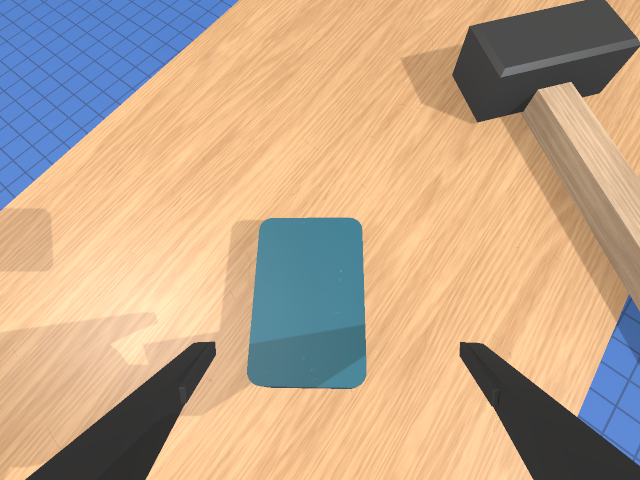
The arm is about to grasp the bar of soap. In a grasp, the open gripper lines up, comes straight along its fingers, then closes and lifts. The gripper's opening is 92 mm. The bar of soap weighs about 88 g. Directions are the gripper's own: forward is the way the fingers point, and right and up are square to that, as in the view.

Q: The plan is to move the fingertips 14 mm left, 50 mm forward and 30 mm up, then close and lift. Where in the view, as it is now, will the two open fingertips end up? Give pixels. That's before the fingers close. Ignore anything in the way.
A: (215, 242) and (401, 240)

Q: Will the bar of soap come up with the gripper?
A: No.

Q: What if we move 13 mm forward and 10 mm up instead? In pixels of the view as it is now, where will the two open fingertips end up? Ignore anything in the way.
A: (224, 309) and (450, 309)
